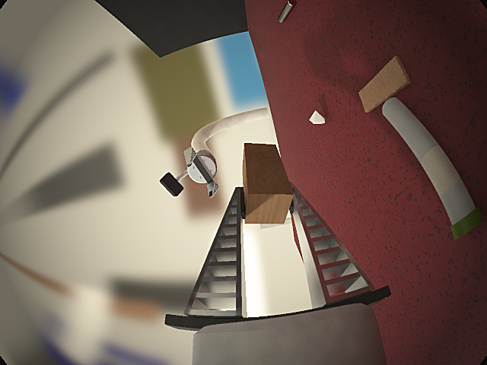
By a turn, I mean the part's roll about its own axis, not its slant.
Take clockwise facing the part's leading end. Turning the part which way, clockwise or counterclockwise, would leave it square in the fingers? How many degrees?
clockwise, 10°

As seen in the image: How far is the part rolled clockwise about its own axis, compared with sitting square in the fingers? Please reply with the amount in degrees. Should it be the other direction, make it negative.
10

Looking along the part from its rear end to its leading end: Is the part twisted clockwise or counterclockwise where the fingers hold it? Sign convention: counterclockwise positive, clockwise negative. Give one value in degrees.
-10
